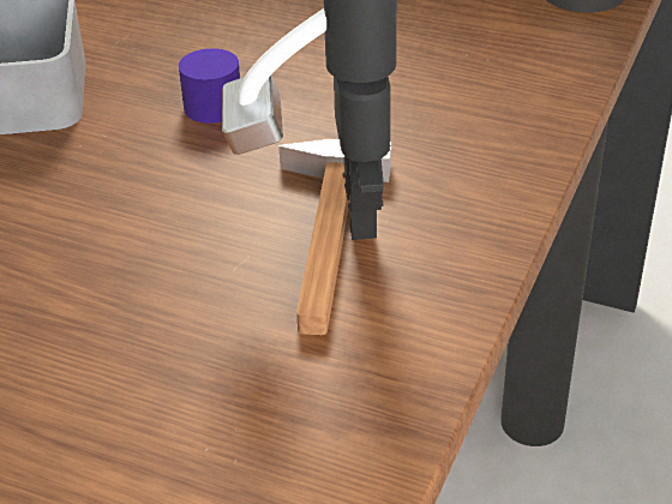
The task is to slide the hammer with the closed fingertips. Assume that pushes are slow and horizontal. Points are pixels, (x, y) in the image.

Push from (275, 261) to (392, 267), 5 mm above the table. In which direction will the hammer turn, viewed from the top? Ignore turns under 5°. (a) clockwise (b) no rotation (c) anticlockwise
c
